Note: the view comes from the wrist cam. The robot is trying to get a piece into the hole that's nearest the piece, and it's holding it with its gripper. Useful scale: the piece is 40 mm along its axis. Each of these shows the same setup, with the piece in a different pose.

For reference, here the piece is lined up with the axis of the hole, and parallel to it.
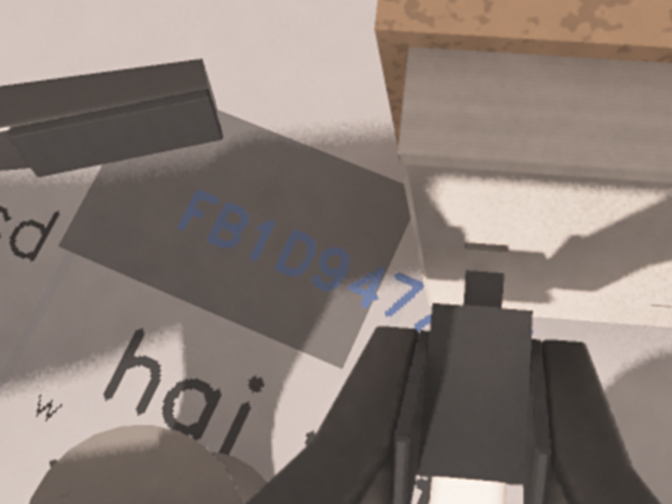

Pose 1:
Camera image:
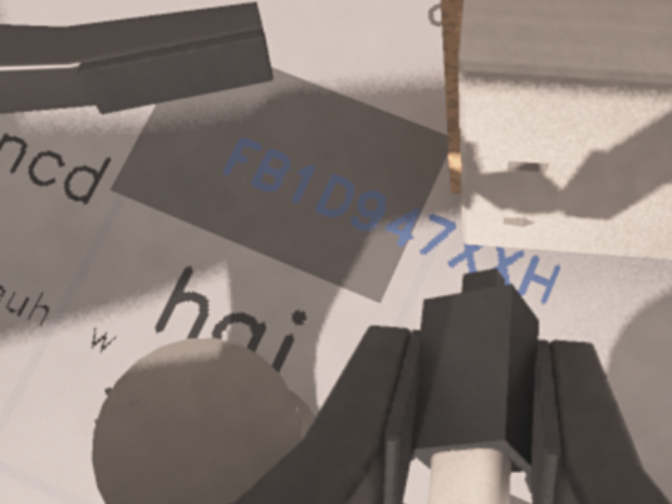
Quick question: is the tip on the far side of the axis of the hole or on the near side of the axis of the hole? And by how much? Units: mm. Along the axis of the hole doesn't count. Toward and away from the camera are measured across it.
2.6 mm to the near side
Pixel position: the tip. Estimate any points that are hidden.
(484, 275)
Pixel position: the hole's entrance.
(527, 166)

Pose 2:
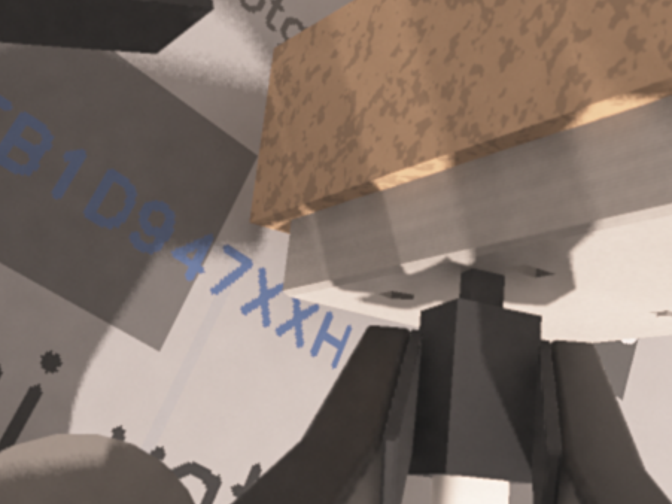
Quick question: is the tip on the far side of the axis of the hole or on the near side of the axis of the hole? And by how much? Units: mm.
1.8 mm to the far side
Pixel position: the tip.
(483, 273)
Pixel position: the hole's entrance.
(530, 271)

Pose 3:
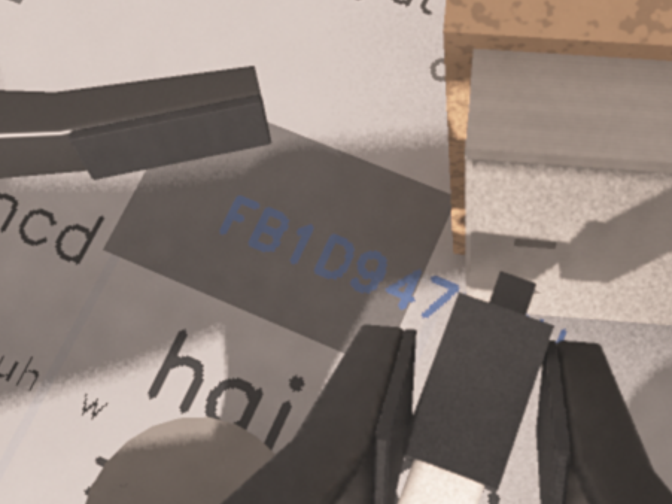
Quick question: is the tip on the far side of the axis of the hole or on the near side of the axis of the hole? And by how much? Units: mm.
4.2 mm to the near side
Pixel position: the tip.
(518, 279)
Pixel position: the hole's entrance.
(535, 243)

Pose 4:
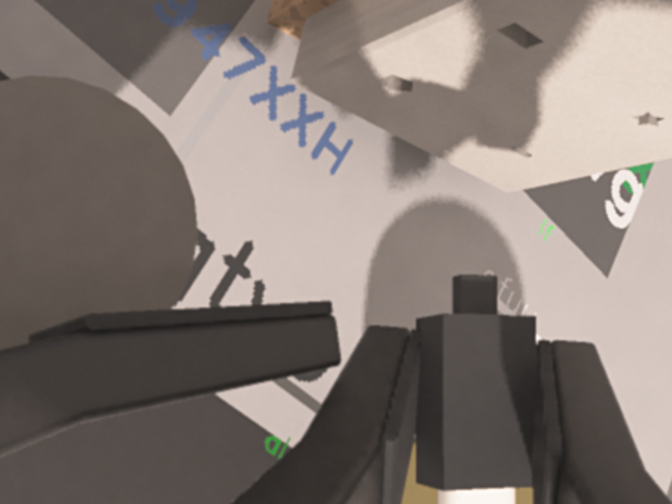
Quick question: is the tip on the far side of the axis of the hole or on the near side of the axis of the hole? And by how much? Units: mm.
1.2 mm to the far side
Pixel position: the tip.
(474, 275)
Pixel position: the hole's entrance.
(520, 35)
